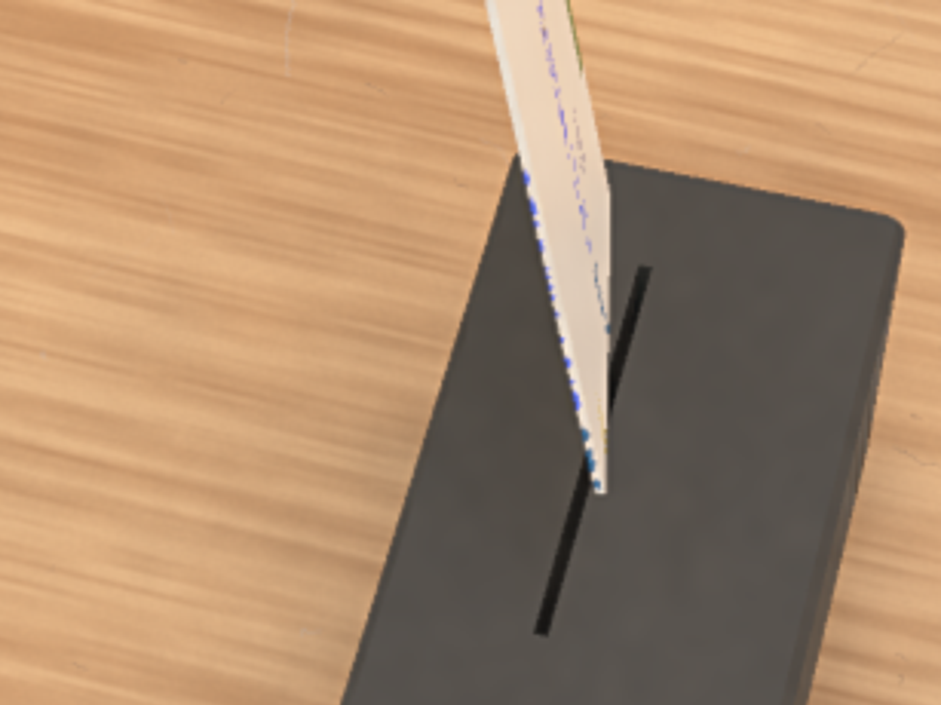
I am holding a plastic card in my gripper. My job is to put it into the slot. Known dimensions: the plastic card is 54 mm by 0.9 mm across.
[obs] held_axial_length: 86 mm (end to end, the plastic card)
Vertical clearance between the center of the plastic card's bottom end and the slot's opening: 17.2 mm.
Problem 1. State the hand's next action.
Tilt the plastic card's top 14° right and 13° towards the camera, pivoting on its tip. Turn it 12° clockwise, as seen from its top. Then slide it straight in.

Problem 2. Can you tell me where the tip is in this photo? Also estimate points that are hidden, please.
(604, 340)

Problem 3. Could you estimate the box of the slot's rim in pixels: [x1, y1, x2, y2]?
[534, 269, 651, 631]

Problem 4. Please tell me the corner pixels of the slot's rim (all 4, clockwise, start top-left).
(637, 269), (651, 271), (549, 631), (534, 628)

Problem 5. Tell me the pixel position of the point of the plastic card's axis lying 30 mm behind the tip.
(552, 103)

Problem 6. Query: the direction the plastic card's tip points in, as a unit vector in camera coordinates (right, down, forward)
[0.19, 0.72, 0.67]

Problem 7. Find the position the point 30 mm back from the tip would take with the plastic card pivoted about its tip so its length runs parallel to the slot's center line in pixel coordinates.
(621, 143)

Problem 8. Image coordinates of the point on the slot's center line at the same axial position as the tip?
(604, 341)

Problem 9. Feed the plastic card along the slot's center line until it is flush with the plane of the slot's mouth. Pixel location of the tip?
(594, 444)
